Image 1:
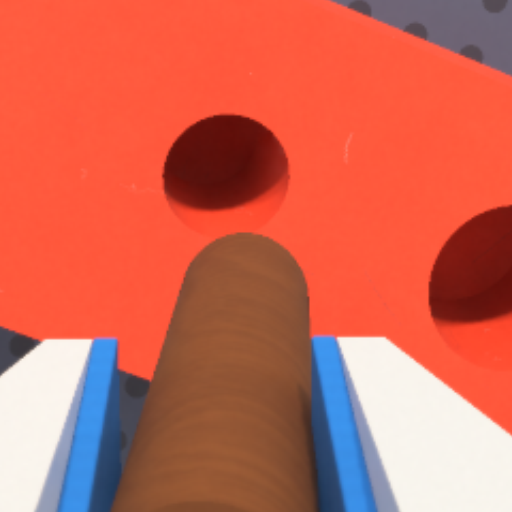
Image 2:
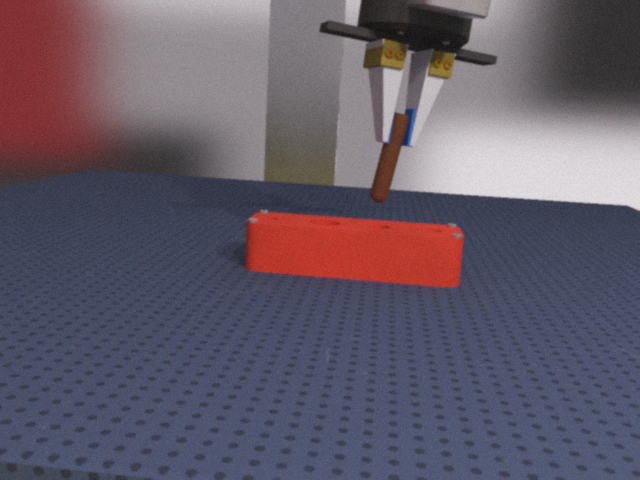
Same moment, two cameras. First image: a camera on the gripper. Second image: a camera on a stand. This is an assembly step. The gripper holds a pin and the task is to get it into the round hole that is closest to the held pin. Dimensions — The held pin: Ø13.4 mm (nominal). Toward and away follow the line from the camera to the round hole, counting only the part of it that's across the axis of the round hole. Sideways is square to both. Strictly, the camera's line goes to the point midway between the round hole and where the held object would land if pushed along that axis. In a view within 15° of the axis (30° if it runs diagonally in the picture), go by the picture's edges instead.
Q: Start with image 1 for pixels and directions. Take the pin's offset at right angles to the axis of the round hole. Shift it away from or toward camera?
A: Toward
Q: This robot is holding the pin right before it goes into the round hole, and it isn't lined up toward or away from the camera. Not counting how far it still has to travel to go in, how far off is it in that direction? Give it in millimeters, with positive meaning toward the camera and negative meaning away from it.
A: -6.6 mm
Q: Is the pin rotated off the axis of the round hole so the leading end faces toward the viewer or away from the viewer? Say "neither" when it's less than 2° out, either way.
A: Away
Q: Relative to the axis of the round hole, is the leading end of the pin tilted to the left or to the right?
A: Right
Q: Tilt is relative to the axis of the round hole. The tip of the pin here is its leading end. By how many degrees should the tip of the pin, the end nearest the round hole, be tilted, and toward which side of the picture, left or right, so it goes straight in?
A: 7.7° to the left
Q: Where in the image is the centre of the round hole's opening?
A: (226, 176)
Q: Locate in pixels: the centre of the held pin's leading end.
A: (246, 279)
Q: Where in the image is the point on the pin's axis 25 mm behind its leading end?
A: (236, 358)
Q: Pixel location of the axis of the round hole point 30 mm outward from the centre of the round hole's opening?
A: (262, 258)
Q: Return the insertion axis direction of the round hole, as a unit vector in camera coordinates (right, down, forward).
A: [-0.09, -0.12, 0.99]
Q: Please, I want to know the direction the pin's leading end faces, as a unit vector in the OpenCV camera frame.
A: [0.08, -0.05, 1.00]
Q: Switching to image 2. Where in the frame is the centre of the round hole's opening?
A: (378, 226)
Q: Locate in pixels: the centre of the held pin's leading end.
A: (376, 202)
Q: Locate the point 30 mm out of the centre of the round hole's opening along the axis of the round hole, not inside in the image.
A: (381, 186)
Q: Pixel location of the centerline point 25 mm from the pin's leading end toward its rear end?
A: (385, 169)
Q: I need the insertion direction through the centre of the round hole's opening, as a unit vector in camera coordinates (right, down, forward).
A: [-0.05, 0.98, 0.21]
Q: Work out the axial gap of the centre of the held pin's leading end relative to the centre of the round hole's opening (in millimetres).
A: 17.0 mm
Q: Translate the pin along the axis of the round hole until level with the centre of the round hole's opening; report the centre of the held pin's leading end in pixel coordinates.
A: (375, 224)
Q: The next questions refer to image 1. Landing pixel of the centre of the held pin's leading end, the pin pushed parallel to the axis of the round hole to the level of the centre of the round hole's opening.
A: (228, 231)
